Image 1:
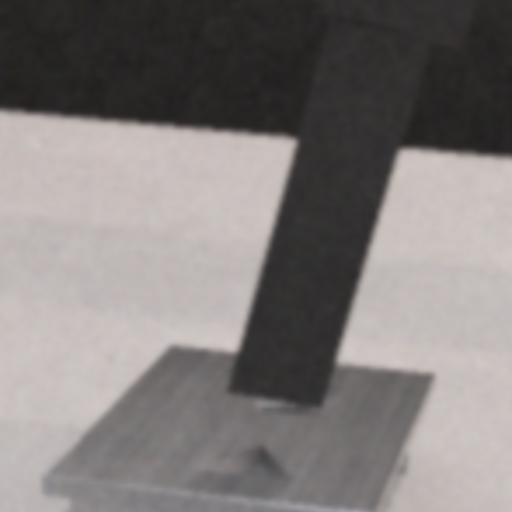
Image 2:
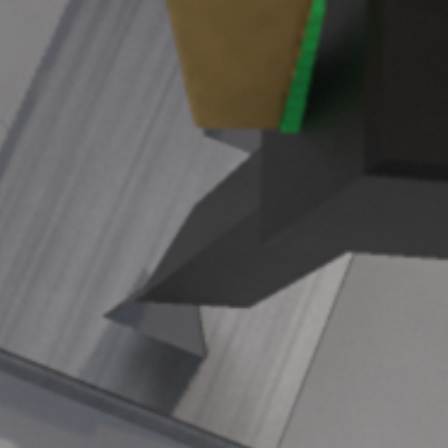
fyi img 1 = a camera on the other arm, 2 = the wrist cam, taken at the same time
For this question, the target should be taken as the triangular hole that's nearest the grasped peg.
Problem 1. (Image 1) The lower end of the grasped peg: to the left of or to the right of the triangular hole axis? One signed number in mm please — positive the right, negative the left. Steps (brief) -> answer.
Tip at (269, 388), triangular hole at (250, 464)
Gap along the axis ≈ 11.5 mm
Pushed straight in, it lands at (266, 462)
Its miss has a component of 15.7 px to the right
Scale that way ≈ 6.71 px/mm
Offset = 15.7 / 6.71 = 2.3 mm
Answer: 2.3
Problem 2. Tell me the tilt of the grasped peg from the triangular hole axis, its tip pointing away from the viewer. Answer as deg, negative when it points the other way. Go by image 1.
7
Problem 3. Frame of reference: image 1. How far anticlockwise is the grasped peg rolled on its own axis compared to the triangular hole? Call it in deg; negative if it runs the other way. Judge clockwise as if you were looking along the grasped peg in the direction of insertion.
22
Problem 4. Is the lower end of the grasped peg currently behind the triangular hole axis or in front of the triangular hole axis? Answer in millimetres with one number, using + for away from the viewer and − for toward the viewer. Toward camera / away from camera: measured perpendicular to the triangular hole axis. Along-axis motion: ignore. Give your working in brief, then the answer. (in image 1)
Image 1: tip at (269, 388), triangular hole at (250, 464)
Image 2: tip at (192, 272), triangular hole at (166, 308)
Let g be the gap along the axis, d the offset away from image 1's camera, and s the offset to the right in image 1
s ≈ 2.3 mm
In image 1 it looks 11.2 mm out along the axis: 0.94 g + 0.35 d = 11.2
In image 2 it looks 5.0 mm out along the axis: 0.33 g + 0.94 d = 5.0
Solving: g = 11.4 mm, d = 1.3 mm
Answer: 1.3
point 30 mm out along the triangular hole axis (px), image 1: (259, 269)
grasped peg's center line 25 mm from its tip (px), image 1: (314, 236)
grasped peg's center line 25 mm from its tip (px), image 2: (251, 229)
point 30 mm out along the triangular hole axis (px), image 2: (182, 222)
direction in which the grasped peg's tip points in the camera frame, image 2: [-0.23, 0.07, 0.97]
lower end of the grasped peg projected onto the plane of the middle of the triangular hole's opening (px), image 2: (185, 302)
